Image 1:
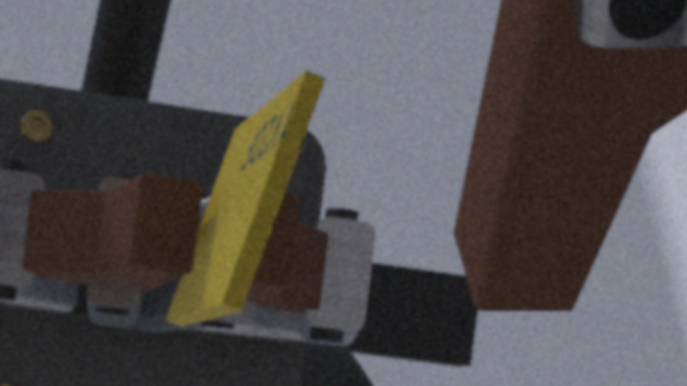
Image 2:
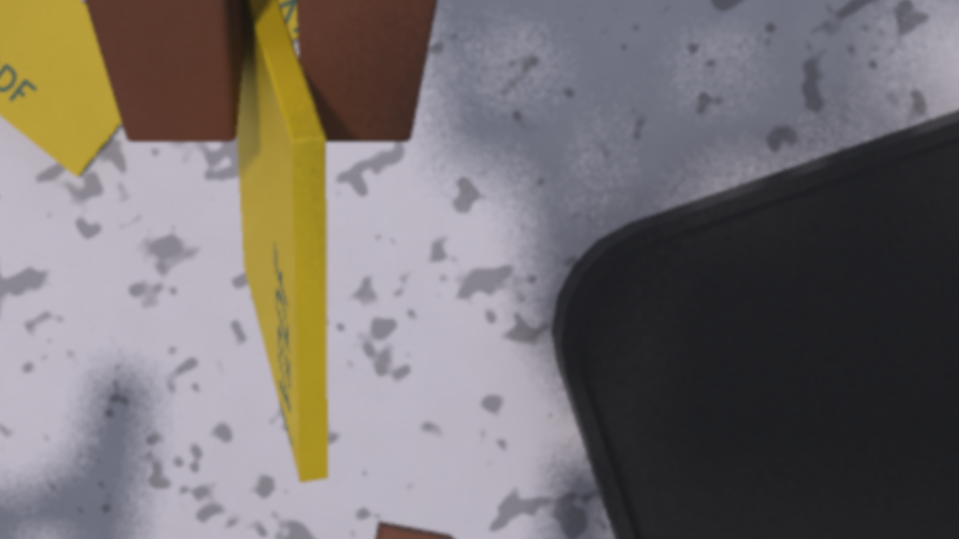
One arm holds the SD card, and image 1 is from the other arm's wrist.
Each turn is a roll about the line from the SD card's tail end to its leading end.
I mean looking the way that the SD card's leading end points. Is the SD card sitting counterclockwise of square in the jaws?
Yes
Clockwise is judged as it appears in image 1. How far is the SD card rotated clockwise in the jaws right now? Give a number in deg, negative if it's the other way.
13
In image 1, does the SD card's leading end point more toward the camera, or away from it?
Toward
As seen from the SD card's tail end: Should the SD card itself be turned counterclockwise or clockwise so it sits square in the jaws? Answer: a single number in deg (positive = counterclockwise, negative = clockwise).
-13
